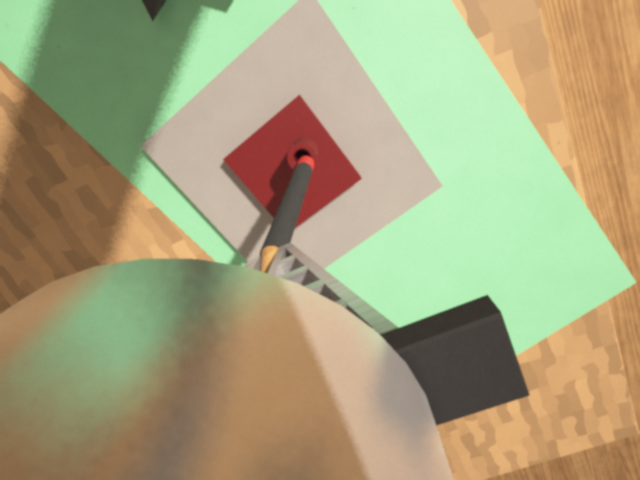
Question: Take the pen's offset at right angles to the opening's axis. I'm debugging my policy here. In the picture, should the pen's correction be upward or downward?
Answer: Upward
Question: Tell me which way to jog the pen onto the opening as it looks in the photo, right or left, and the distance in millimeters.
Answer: Left, 3.1 millimeters
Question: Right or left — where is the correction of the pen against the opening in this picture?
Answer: Left
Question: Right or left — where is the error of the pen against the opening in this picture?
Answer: Right
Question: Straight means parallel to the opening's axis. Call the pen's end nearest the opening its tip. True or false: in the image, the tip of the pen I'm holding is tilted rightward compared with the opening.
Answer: True
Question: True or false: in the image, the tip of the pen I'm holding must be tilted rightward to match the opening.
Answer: False
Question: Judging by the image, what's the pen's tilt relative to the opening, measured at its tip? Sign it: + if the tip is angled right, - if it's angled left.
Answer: 4°
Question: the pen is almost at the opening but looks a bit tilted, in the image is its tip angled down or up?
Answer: its tip is angled up.
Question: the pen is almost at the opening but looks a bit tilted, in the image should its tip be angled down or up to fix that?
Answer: its tip should be angled down.
